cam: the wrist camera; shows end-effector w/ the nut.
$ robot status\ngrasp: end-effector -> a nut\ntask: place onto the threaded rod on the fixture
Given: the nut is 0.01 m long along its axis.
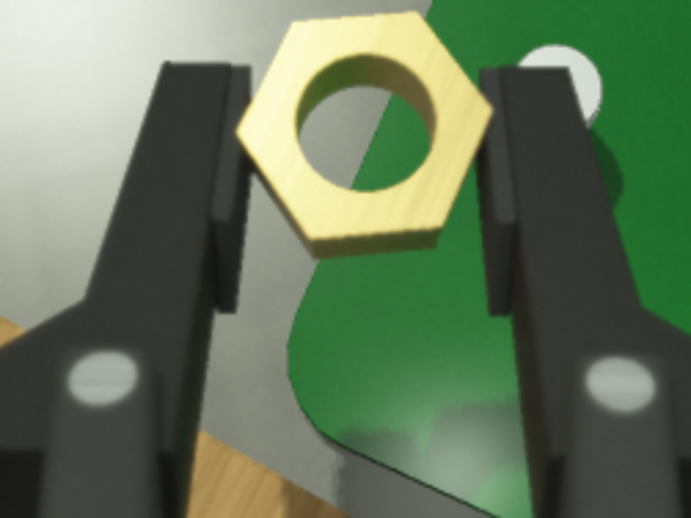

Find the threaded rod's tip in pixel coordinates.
[557, 86]
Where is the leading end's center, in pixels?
[364, 151]
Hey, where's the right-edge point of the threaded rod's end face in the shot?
[603, 87]
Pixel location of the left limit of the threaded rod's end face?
[512, 86]
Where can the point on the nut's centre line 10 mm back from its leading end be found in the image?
[365, 121]
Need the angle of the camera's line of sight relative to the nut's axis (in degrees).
14.6 deg
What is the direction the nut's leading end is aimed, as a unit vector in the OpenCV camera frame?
[-0.01, 0.41, 0.91]
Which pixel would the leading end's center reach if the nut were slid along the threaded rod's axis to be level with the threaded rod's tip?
[363, 245]
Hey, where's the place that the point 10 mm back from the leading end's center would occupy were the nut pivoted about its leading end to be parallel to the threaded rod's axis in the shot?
[364, 121]
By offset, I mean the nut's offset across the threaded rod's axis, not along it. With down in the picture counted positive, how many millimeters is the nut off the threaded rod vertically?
19.9 mm
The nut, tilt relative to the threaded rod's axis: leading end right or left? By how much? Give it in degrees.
Left, 0.5 deg
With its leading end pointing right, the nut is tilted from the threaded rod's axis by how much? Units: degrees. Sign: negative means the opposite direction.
-0.5
